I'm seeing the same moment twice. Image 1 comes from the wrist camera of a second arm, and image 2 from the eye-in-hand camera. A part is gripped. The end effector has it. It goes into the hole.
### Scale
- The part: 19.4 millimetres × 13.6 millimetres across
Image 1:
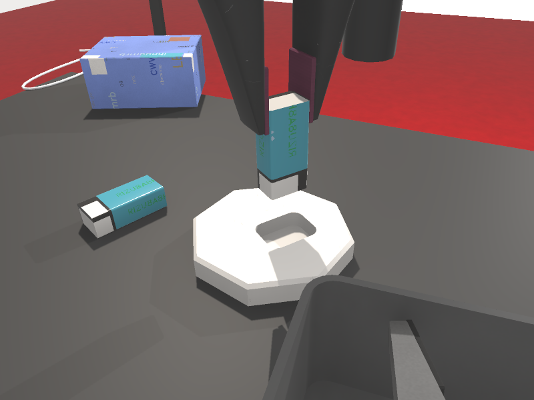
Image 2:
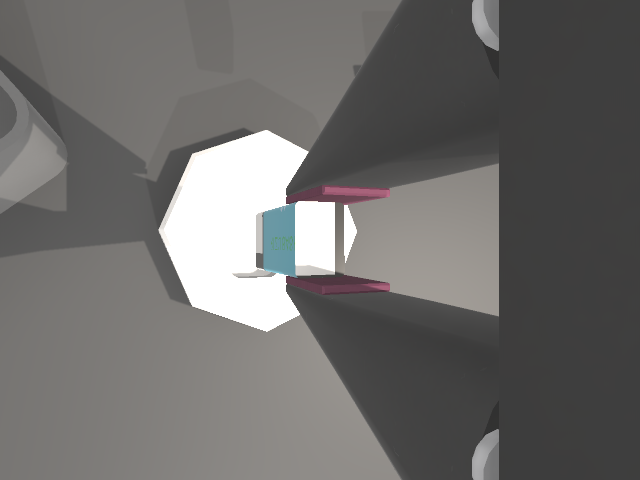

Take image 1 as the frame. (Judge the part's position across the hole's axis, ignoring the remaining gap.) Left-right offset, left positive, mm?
2 mm
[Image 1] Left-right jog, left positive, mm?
-2 mm
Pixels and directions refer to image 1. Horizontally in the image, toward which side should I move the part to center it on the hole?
The right.
